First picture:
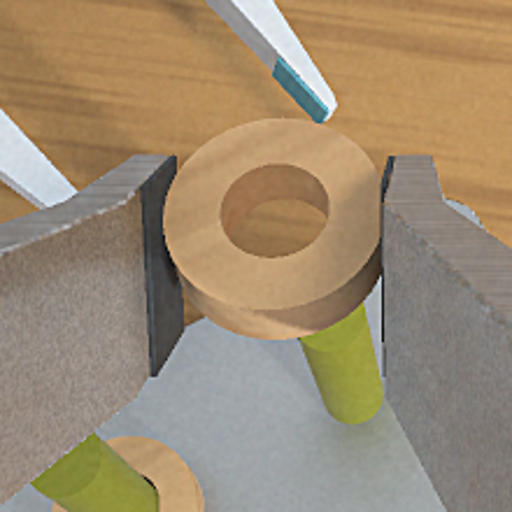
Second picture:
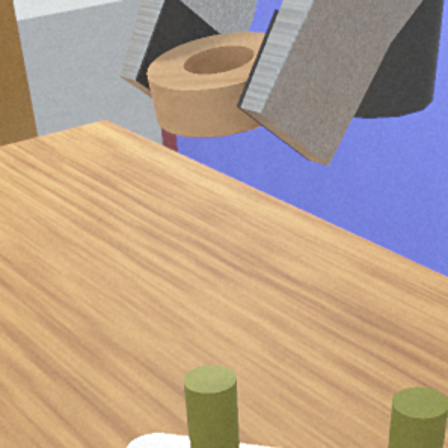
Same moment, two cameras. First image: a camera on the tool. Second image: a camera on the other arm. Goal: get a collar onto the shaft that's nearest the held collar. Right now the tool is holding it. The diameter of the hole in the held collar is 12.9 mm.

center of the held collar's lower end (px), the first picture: (282, 243)
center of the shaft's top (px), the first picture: (329, 315)
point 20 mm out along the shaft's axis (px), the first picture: (316, 274)
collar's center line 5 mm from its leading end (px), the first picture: (277, 223)
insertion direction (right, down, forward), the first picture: [0.00, 0.42, 0.91]
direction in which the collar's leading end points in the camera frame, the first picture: [-0.01, 0.54, 0.84]
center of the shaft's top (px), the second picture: (209, 378)
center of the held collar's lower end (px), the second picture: (226, 106)
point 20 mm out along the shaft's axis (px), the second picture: (204, 296)
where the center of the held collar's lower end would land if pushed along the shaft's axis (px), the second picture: (237, 364)
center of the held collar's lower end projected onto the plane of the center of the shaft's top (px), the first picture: (325, 366)
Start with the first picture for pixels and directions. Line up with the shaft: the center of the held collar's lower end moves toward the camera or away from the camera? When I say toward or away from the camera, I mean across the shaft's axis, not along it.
away
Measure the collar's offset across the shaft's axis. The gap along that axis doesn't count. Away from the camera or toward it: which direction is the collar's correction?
Away from the camera.
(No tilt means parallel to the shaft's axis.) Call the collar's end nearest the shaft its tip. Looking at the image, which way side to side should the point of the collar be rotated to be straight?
Right
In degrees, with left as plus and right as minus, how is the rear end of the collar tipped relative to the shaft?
-3°
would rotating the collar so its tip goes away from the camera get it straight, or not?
yes
